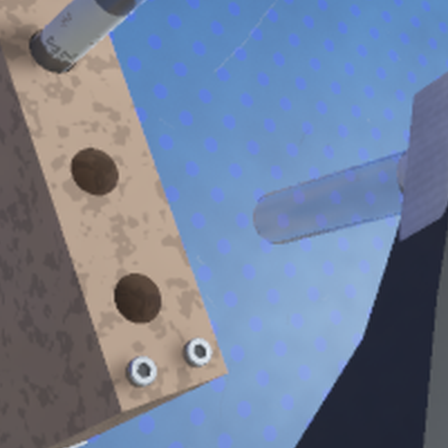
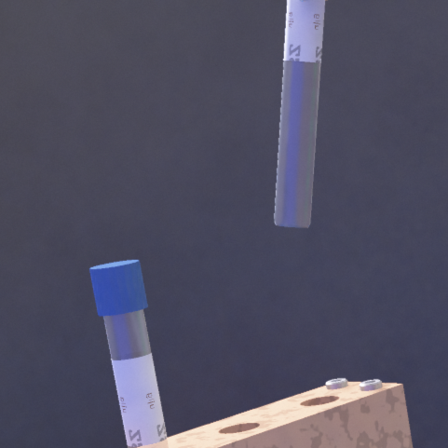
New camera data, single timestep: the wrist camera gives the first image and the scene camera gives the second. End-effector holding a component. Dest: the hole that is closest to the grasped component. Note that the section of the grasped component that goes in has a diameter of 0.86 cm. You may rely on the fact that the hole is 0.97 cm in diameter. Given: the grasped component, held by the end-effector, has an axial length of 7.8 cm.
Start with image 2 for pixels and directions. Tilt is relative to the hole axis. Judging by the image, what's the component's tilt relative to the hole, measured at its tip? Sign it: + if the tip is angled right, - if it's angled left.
-13°

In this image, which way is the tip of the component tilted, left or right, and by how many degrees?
Left, 13 degrees

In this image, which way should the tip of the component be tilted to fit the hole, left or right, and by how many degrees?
Right, 13 degrees
